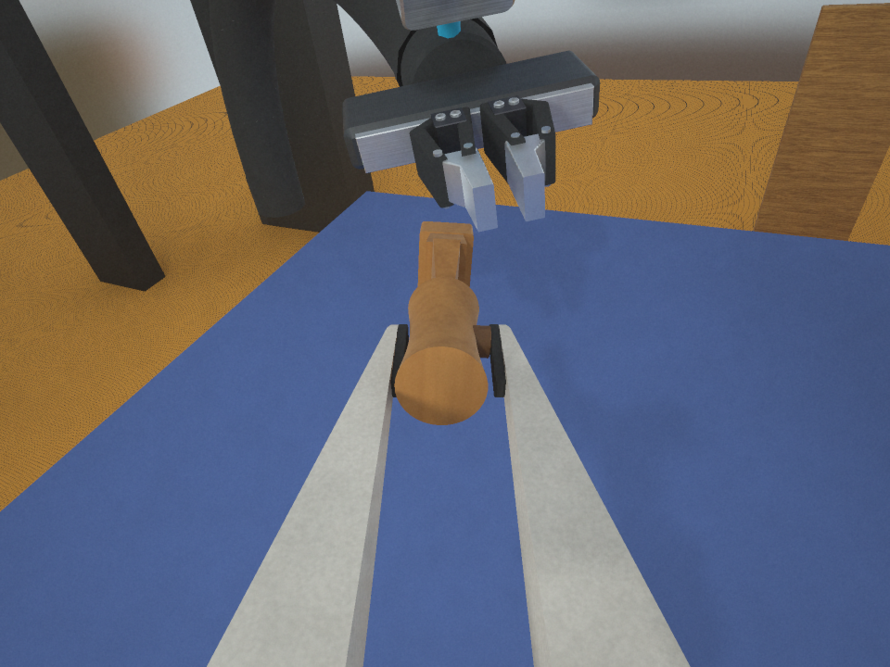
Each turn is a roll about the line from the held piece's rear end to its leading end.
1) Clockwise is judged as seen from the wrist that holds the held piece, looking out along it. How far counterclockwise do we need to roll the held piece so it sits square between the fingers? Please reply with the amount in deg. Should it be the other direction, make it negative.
3

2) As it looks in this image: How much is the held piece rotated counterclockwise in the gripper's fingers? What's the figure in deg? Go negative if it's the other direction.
-3

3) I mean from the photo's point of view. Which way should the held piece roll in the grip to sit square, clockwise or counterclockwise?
Counterclockwise
